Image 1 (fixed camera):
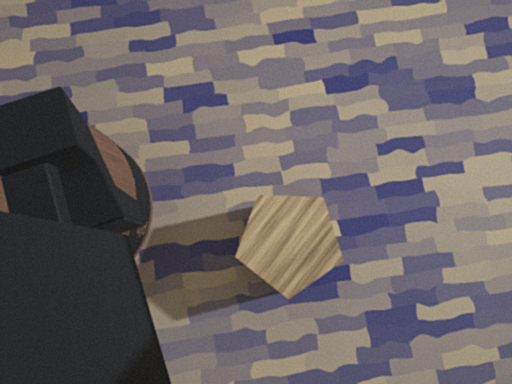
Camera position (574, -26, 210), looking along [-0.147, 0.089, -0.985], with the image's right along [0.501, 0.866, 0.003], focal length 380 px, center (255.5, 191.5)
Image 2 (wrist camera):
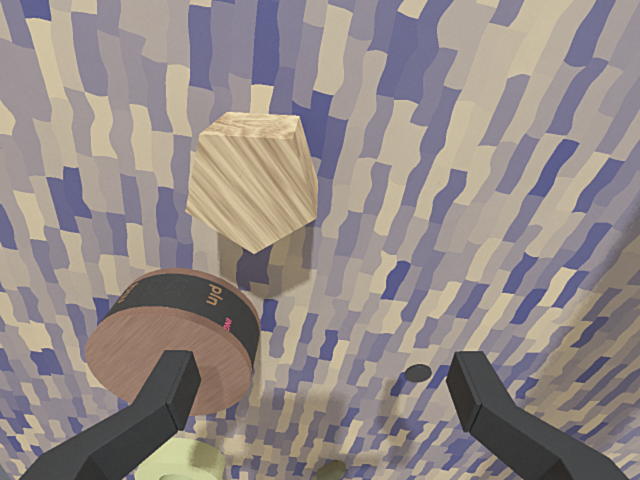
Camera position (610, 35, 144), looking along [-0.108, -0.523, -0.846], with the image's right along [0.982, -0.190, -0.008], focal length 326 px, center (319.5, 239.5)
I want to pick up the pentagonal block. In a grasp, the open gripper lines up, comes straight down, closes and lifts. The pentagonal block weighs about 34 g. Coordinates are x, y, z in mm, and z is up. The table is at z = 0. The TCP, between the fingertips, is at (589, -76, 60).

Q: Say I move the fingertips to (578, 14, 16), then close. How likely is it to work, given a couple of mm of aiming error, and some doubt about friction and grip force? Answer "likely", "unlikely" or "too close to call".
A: likely
